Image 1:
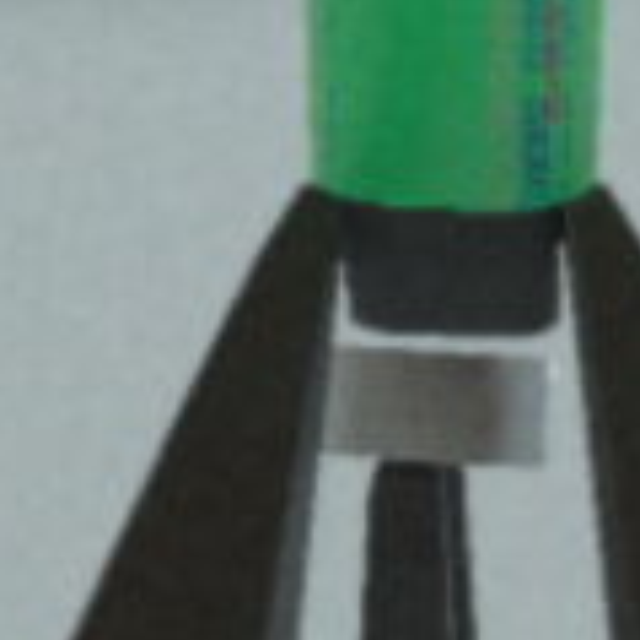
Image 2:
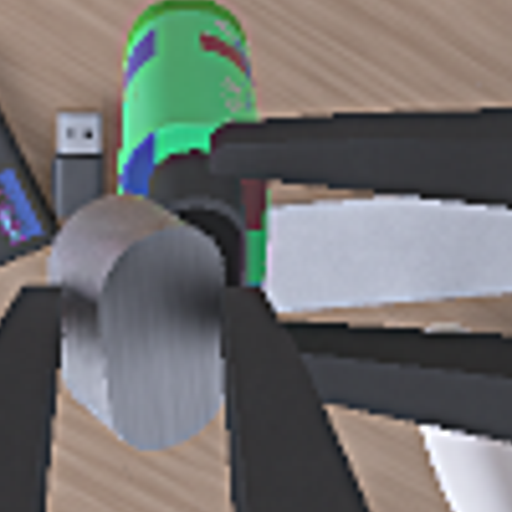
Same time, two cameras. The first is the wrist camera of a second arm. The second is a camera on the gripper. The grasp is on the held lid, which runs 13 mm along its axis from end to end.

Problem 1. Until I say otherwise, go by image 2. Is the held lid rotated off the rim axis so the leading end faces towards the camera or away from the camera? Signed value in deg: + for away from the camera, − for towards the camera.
1
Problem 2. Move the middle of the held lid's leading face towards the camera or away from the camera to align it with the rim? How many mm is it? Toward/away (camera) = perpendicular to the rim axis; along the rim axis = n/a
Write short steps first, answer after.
Image 2: leading end at [114, 301], rim at [196, 285]
Image 1: leading end at [434, 351], rim at [453, 309]
Let g be the gap along the axis, d the offset away from image 2's camera, and s the offset to the right in image 2
s ≈ -10.5 mm
In image 2 it looks 1.4 mm out along the axis: 0.43 g + 0.9 d + 0.05 s = 1.4
In image 1 it looks 5.1 mm out along the axis: 0.88 g + 0.04 d + 0.47 s = 5.1
Solving: g = 11.6 mm, d = -3.4 mm
Answer: 3.4 mm away
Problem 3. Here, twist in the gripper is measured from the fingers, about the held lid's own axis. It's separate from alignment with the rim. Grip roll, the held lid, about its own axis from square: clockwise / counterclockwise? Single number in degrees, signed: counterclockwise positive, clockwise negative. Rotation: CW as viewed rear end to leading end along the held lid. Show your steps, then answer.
Across its leading end, its midline runs from [53, 322] to [172, 280]
Square in the fingers, that would run from [52, 315] to [173, 287]
So it's rolled about 7° counterclockwise
Answer: 7
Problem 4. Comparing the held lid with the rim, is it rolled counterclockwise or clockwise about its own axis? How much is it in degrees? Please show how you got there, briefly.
Across its leading end, its midline runs from [53, 322] to [172, 280]
Matched to the rim, that would run from [52, 315] to [173, 287]
So it's rolled about 6° counterclockwise
Answer: 6 deg counterclockwise
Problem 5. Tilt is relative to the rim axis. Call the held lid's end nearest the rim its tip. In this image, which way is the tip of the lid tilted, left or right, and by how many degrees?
Left, 31 degrees
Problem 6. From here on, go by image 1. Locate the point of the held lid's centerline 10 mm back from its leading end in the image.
[429, 435]
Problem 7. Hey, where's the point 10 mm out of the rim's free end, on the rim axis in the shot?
[453, 386]
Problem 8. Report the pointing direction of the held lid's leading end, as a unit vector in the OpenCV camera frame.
[0.06, -0.97, 0.23]
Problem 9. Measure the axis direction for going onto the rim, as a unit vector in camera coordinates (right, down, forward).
[0.00, -0.96, -0.30]
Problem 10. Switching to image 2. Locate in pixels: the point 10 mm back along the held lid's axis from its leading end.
[155, 332]
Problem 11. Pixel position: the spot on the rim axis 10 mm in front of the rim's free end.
[198, 319]
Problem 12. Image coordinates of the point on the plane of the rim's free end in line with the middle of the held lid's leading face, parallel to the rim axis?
[116, 262]
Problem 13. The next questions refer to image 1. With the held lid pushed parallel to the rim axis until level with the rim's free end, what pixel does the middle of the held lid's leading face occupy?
[434, 266]
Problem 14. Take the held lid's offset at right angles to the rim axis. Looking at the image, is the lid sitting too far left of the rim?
Yes
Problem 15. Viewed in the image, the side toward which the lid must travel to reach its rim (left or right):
Right
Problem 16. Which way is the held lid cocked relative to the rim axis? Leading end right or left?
right
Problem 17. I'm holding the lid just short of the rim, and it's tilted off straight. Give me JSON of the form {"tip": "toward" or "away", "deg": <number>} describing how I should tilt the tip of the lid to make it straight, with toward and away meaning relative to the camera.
{"tip": "toward", "deg": 31}
